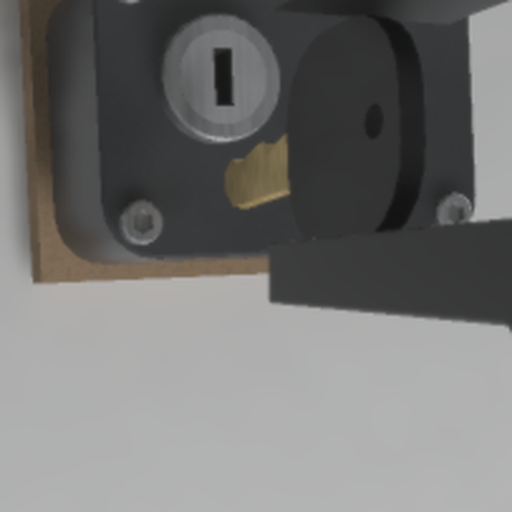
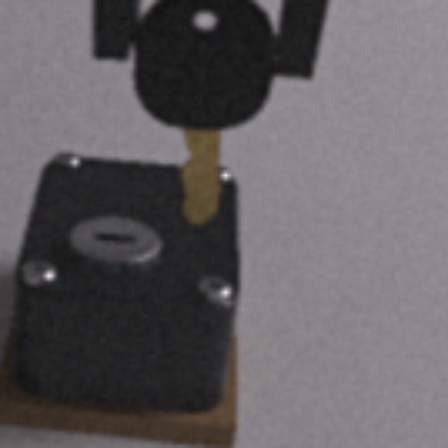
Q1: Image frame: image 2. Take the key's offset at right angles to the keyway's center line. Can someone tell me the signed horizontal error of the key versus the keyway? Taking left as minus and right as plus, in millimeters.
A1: +16.4 mm
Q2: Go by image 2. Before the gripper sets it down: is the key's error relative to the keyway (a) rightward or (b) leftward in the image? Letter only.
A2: a
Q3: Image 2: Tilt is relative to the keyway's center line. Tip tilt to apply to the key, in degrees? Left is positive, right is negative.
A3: +4°
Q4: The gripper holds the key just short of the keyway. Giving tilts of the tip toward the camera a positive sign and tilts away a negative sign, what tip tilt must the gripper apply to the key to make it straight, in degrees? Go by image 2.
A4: -2°
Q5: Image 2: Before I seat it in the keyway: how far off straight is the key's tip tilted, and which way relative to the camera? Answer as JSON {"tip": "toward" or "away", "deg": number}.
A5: {"tip": "toward", "deg": 2}
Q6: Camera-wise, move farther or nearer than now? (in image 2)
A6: Farther
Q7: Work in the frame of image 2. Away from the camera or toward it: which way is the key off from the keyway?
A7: toward
